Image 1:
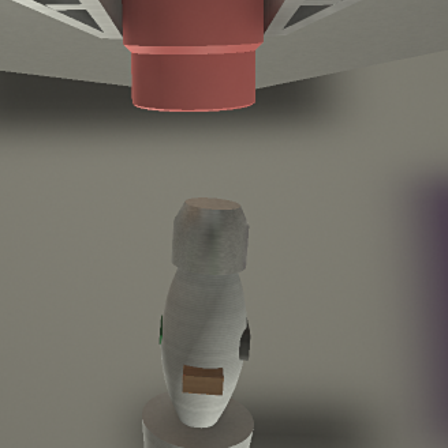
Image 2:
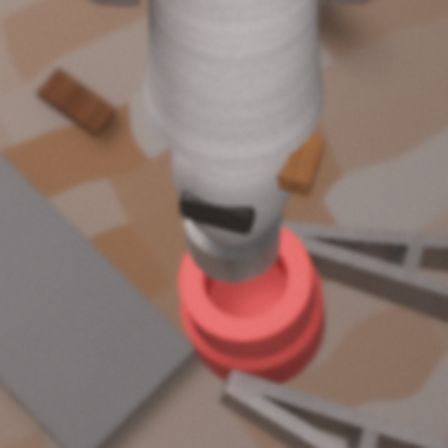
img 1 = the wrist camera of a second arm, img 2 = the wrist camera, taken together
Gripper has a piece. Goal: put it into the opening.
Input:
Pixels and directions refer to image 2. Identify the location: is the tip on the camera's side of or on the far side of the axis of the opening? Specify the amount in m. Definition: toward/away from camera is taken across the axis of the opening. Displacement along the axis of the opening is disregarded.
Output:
camera's side, 0.0039 m
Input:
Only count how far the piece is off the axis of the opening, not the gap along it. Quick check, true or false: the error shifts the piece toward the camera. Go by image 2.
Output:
True
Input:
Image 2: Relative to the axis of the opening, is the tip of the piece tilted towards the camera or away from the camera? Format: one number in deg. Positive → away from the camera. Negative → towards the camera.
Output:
-1.3
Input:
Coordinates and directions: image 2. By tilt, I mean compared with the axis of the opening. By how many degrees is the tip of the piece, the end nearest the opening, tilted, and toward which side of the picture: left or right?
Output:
6.7° to the left
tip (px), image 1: [212, 203]
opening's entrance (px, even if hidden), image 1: [193, 102]
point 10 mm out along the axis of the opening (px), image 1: [194, 150]
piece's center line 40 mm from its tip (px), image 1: [199, 386]
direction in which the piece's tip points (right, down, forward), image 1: [0.06, -0.99, -0.08]
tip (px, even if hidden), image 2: [233, 250]
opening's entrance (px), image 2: [245, 277]
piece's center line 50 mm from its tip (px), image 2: [233, 79]
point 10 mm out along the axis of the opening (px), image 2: [239, 255]
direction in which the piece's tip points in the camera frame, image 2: [0.03, 0.52, 0.86]
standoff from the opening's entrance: 0.0212 m
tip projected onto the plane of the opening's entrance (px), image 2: [246, 296]
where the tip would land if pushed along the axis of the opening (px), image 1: [211, 103]
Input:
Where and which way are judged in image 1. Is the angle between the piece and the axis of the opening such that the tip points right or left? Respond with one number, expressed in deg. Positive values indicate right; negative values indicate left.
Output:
+4.4
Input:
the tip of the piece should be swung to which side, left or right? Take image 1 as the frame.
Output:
left
